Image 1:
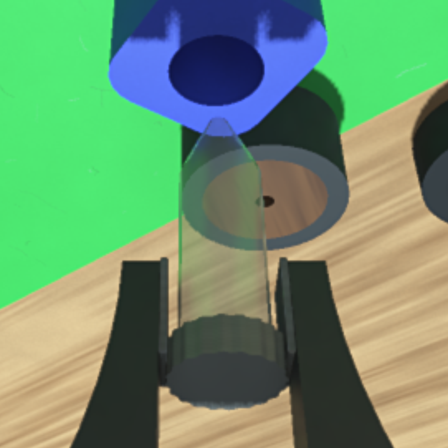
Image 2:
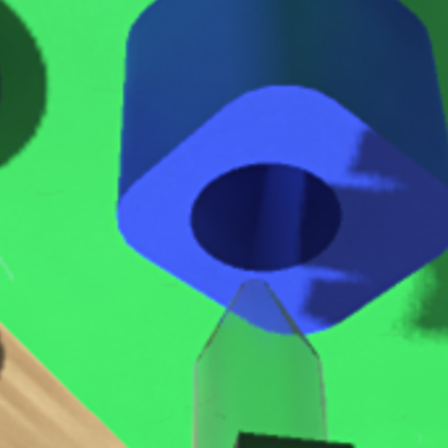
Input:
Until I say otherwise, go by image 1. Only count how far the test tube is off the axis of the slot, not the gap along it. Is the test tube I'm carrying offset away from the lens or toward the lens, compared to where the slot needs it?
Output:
It's offset away from the lens.
